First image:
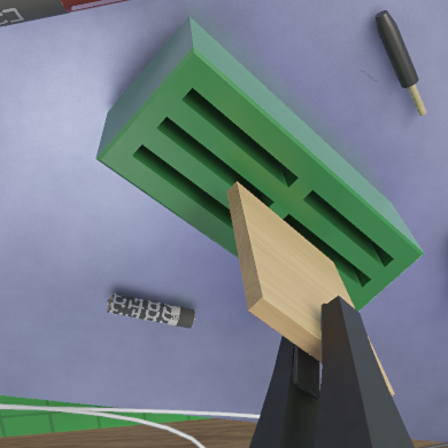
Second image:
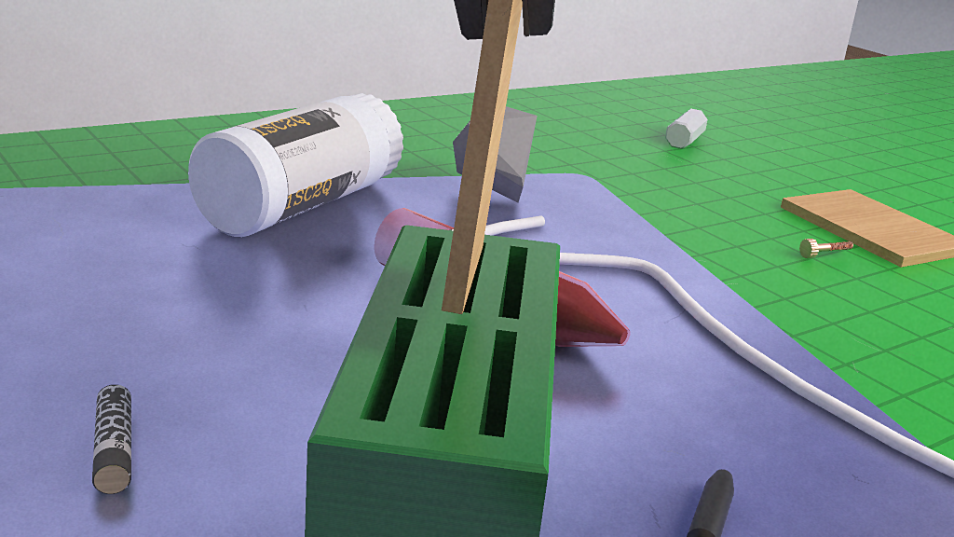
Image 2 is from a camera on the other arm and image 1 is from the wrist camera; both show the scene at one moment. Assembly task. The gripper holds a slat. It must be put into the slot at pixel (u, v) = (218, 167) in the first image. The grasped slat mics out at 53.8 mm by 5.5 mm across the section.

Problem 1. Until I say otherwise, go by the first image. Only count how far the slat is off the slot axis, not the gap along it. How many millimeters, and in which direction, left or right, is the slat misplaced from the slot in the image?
18.6 mm, right
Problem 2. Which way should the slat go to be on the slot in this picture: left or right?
left
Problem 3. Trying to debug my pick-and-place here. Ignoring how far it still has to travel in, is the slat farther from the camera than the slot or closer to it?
Farther
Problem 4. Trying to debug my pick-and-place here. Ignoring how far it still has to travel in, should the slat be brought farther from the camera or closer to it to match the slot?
Closer
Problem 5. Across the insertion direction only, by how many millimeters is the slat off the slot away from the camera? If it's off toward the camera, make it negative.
+25.6 mm
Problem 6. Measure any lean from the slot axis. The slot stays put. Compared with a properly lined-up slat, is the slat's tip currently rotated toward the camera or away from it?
The tip is rotated 5° away from the camera.
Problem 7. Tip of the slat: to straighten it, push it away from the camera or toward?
Toward
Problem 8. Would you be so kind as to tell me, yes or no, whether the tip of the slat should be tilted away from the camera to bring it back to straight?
No
